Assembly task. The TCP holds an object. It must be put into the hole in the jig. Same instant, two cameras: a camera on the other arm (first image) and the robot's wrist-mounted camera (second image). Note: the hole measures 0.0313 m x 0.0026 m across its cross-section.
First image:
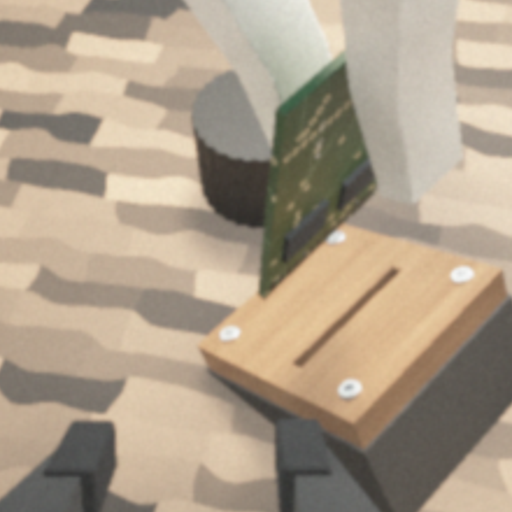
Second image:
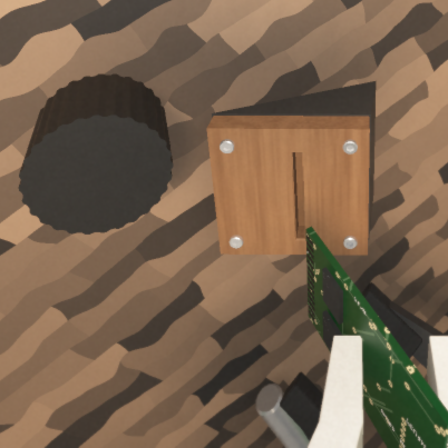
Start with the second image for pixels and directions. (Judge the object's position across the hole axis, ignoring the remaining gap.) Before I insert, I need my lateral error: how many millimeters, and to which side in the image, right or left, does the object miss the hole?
5.7 mm, right
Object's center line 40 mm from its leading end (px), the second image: (408,421)
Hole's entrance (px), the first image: (347,315)
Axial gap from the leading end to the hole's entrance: 23.1 mm
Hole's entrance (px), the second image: (298,197)
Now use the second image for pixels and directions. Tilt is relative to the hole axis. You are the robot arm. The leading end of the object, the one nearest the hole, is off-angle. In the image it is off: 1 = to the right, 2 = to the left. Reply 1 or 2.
2
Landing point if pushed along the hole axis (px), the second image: (316,209)
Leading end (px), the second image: (309,272)
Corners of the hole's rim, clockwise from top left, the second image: (292,153), (301,153), (304,239), (296,239)
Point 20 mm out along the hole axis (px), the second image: (290,249)
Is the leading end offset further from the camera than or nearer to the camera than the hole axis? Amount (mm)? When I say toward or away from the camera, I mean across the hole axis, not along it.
Further, 3.6 mm
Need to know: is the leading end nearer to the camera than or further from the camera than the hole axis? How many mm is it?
Further, 3.6 mm
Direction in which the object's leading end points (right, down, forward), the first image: [-0.04, 0.39, 0.92]
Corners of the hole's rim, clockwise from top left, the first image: (291,362), (390,266), (400,269), (300,366)
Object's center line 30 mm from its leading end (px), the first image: (339,140)
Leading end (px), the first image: (317,243)
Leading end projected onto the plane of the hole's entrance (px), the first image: (351,335)
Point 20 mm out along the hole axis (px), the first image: (318,236)
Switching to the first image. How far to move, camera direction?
6.7 mm away from the camera.
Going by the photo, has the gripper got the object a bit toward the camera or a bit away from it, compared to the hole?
A bit toward the camera, 6.7 mm.
